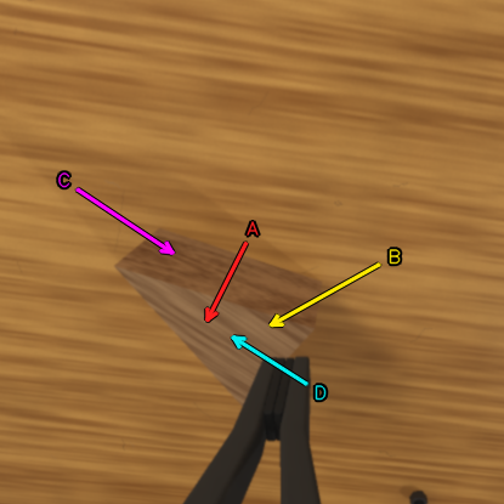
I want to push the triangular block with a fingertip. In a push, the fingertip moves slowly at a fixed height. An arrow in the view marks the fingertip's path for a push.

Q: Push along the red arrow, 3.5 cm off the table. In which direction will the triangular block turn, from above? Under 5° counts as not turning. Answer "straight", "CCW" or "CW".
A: CCW
